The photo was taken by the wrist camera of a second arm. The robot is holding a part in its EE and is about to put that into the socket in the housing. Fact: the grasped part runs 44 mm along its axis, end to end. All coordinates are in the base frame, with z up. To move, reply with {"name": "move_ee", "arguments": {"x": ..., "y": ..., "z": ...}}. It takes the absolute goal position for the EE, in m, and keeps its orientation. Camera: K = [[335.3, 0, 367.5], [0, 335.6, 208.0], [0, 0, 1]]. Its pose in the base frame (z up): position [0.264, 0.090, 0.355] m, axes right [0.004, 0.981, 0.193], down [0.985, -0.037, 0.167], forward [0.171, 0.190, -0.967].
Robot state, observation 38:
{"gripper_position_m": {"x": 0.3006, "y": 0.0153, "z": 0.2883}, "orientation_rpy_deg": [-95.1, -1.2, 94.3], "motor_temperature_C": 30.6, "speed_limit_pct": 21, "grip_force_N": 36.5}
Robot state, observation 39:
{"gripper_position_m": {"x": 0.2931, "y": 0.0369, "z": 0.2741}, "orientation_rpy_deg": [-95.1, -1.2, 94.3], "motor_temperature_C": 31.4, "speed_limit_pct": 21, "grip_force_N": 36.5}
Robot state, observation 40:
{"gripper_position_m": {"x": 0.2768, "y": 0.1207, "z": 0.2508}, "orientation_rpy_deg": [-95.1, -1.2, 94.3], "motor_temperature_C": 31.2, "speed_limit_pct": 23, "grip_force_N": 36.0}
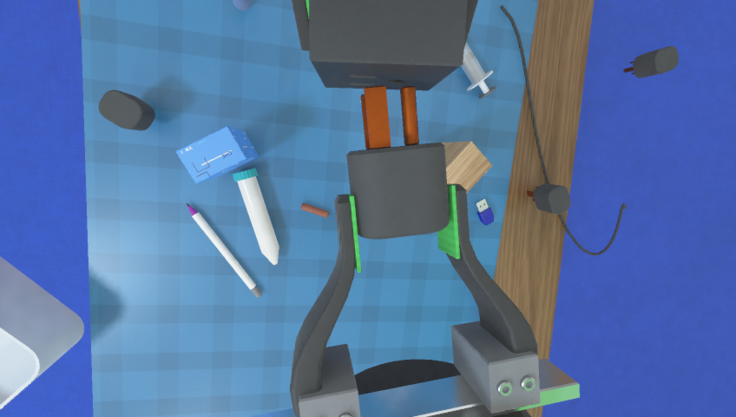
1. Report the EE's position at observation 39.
{"x": 0.2931, "y": 0.0369, "z": 0.2741}
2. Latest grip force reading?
36.0 N
